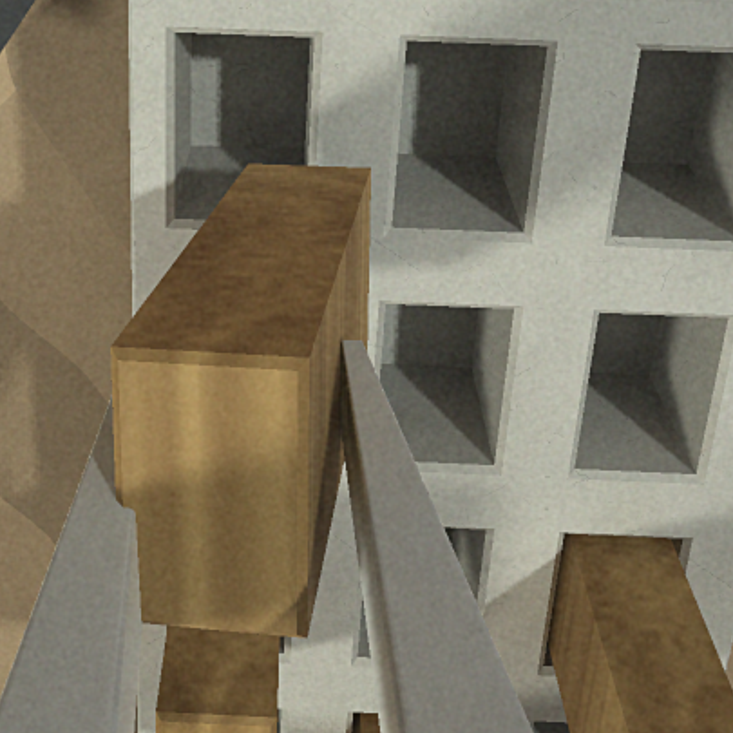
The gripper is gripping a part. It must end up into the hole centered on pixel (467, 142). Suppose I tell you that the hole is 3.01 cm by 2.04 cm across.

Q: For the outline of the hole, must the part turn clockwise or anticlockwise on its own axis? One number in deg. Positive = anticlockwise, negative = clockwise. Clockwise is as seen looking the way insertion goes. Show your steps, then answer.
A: Across its leading end, its midline runs from [255, 253] to [363, 258]
Matched to the hole, that would run from [255, 250] to [363, 260]
So it's rolled about 3° anticlockwise
Final answer: -3
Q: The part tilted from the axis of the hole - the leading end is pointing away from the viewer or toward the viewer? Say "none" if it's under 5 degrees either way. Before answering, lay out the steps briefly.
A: Leading end at [309, 255]
50 mm back along its center line: [253, 390]
If it were straight, that would be at [311, 459]
The difference has a component of 71.3 px toward the viewer
At about 7.85 px/mm, that's 71.3 / 7.85 = 9.1 mm
Its rear end leans asin(9.1 / 50) = 10° that way, so its leading end points away from the viewer
Final answer: away
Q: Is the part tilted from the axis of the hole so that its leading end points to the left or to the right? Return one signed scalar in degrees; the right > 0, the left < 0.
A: +5
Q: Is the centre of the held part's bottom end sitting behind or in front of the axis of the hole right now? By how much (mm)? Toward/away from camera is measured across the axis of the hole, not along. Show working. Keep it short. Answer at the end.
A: Leading end at [309, 255], hole at [467, 142]
Gap along the axis ≈ 12.5 mm
Pushed straight in, it lands at [309, 219]
Its miss has a component of 51.8 px away from the viewer
Scale that way ≈ 6.04 px/mm
Offset = 51.8 / 6.04 = 8.6 mm
Final answer: behind, 8.6 mm
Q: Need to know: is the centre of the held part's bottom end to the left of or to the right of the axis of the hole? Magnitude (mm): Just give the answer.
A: left, 25.5 mm
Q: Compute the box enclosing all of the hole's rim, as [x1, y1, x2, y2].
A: [392, 43, 548, 236]
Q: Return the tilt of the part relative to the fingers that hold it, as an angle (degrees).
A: 17 degrees
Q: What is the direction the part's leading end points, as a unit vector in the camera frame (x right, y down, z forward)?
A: [0.16, -0.25, 0.96]
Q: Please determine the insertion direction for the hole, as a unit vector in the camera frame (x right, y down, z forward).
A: [0.04, -0.40, 0.91]
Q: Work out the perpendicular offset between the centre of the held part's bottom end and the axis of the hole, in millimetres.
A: 26.9 mm
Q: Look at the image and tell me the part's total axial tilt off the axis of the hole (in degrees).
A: 12 degrees
